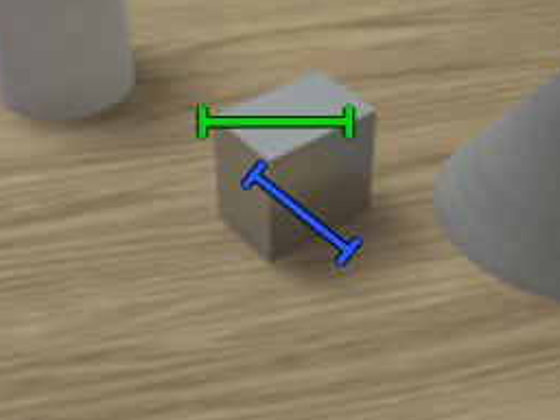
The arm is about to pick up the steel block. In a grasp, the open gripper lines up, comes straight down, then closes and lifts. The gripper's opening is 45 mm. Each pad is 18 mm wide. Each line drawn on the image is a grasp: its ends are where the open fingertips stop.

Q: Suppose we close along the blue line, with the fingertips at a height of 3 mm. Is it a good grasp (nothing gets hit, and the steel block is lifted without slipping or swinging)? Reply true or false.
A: true
